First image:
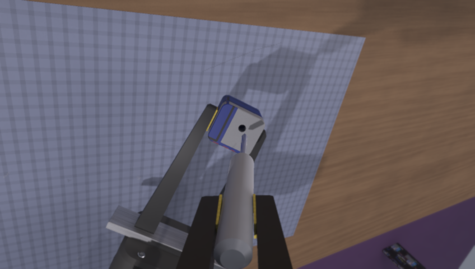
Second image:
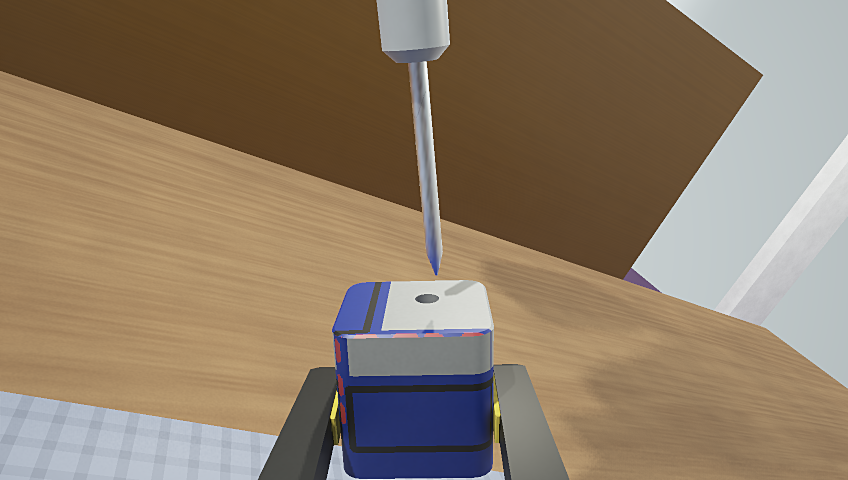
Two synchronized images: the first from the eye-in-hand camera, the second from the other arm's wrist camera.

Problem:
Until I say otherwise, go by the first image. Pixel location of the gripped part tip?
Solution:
(244, 133)
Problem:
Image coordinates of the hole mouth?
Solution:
(242, 128)
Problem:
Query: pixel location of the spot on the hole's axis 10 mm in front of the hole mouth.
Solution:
(243, 133)
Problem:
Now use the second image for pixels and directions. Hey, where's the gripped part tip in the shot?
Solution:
(436, 274)
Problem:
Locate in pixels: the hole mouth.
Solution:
(427, 298)
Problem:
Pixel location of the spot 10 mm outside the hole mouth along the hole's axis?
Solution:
(425, 247)
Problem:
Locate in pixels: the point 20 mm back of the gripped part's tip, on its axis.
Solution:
(426, 168)
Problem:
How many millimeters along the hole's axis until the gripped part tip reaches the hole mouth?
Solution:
5 mm
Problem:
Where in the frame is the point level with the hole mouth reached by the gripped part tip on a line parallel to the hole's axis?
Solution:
(437, 300)
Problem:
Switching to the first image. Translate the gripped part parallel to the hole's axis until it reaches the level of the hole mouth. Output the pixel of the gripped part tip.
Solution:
(244, 131)
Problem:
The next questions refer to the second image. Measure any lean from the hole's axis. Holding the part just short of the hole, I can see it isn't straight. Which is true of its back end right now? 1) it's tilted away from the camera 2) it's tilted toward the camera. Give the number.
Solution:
2
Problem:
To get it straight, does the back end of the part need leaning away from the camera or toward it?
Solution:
Away from the camera
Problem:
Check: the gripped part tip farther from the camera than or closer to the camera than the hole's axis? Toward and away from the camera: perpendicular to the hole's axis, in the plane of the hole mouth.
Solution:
closer
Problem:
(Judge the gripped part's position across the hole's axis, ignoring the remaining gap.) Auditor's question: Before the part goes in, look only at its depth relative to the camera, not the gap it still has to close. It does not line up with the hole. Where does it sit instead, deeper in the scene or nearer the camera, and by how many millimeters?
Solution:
Nearer the camera, 1 mm
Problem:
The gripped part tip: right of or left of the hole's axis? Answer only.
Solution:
right
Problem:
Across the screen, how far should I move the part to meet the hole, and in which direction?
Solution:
2 mm to the left
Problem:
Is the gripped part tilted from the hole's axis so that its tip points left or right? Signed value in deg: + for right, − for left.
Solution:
3.4
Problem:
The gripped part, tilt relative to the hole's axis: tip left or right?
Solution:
right
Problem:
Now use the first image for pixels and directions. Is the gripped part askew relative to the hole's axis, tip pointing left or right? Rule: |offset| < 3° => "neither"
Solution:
right
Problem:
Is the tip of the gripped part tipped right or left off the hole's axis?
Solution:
right
